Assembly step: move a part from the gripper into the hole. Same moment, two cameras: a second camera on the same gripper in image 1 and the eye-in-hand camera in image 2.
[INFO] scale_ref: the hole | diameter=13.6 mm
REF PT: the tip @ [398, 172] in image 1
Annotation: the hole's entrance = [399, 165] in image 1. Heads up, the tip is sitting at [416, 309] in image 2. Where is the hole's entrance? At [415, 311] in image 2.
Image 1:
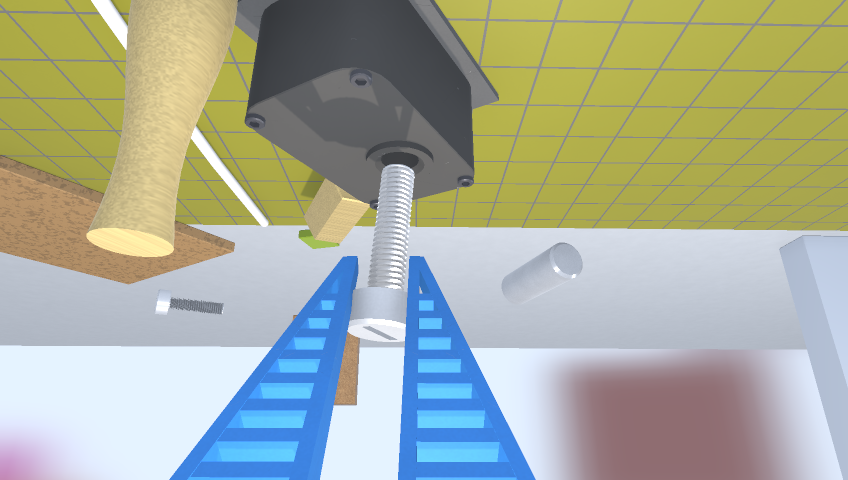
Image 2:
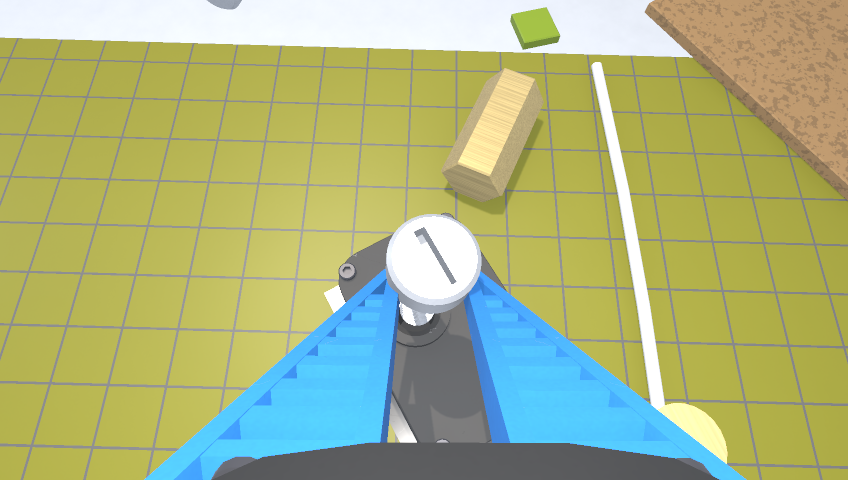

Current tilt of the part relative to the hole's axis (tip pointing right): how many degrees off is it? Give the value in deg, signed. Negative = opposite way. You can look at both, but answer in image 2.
-4
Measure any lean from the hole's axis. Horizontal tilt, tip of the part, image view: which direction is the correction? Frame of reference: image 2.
Right
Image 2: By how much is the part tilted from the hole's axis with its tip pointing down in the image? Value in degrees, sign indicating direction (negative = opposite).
-3
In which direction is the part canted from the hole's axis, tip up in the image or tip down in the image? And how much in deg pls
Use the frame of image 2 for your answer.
Up, 3°
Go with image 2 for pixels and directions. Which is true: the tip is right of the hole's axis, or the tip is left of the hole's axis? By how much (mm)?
Right, 0.4 mm
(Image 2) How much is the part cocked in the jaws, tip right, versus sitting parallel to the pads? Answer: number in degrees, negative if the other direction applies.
-4
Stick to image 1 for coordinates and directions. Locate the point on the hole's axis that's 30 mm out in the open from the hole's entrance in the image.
[398, 242]
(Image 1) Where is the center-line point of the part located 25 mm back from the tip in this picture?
[391, 235]
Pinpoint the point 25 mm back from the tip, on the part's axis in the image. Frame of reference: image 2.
[422, 291]
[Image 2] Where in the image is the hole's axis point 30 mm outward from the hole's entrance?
[415, 284]
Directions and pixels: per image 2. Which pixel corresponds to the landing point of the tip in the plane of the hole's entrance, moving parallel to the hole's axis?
[416, 311]
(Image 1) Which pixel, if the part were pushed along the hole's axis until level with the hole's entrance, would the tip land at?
[398, 164]
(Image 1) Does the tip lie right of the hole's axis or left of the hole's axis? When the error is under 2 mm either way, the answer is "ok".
ok
